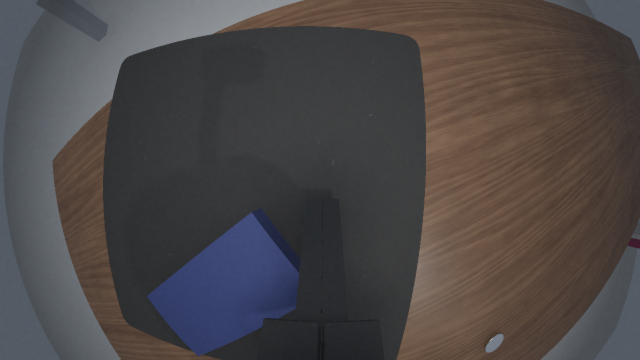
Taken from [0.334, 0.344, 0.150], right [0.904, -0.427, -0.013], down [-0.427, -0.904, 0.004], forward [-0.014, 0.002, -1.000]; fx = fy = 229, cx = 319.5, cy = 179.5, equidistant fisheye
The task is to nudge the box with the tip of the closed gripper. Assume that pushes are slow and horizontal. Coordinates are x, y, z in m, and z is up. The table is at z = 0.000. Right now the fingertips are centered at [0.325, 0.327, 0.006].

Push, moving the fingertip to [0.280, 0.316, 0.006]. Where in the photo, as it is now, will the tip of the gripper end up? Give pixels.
[267, 250]

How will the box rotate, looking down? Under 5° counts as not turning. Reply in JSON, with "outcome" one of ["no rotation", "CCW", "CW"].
{"outcome": "no rotation"}
